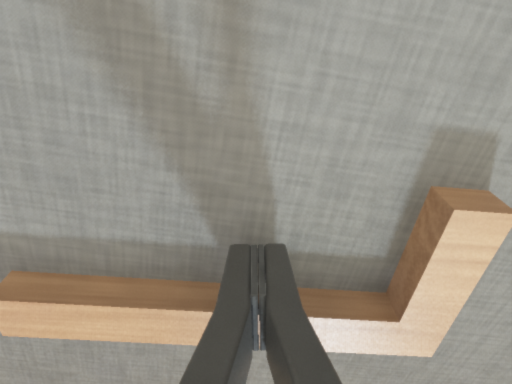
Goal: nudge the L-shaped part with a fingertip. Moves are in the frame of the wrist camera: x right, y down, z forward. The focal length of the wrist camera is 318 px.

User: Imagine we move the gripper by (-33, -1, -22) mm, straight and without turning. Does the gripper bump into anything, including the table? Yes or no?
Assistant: No

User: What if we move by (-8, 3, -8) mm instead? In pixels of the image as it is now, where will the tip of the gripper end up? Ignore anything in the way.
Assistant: (228, 294)
